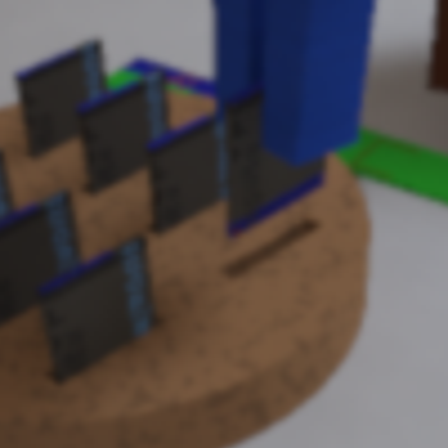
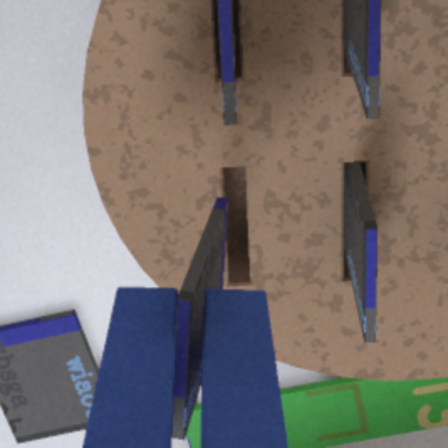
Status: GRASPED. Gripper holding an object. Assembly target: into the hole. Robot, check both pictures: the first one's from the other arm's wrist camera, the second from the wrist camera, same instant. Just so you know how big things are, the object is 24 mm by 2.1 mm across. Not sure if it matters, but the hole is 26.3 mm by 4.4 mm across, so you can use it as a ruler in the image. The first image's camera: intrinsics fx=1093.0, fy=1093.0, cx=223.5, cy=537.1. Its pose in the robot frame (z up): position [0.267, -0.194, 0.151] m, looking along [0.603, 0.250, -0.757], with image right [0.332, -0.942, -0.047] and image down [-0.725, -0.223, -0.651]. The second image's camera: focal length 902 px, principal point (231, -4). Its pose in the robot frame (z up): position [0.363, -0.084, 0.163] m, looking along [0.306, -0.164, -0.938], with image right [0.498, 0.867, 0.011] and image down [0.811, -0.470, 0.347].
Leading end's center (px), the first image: (275, 210)
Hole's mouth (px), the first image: (270, 247)
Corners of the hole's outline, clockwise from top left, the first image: (217, 270), (306, 217), (321, 224), (232, 279)
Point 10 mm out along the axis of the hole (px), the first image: (269, 205)
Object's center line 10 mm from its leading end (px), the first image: (277, 171)
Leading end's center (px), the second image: (219, 257)
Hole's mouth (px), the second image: (236, 227)
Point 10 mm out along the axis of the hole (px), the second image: (237, 259)
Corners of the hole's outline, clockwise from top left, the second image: (222, 168), (245, 167), (250, 283), (228, 284)
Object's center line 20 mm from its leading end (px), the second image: (197, 323)
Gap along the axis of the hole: 10.9 mm
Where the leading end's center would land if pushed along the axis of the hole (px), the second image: (219, 222)
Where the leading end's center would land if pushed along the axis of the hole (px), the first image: (276, 256)
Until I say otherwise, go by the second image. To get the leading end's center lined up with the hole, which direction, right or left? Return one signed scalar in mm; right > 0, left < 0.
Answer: 3.3
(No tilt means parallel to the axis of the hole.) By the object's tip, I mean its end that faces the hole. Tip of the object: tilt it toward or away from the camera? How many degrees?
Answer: Toward, 6°
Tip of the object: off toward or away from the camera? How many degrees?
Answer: Away, 6°
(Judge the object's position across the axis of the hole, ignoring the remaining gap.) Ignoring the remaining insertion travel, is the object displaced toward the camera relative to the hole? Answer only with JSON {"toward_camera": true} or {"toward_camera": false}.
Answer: {"toward_camera": true}
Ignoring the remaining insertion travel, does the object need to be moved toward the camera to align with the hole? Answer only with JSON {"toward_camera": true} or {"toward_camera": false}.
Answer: {"toward_camera": false}
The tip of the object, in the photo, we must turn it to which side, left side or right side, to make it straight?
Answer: left
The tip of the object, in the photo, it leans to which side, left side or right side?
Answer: right
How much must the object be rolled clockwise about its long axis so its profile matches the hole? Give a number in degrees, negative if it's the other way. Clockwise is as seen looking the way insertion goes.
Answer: -5
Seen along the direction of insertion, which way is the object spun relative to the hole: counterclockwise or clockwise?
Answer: It's spun clockwise.
